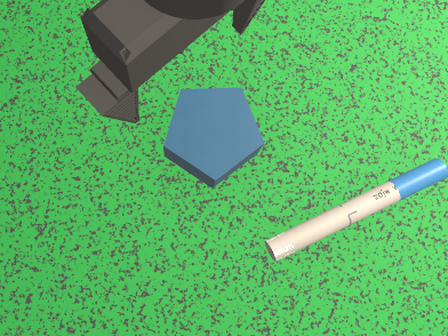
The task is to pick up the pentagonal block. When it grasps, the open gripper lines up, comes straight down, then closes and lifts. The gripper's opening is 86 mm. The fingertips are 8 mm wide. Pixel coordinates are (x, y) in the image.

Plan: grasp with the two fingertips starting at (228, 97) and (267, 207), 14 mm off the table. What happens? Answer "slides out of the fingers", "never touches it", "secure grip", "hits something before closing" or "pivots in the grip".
hits something before closing
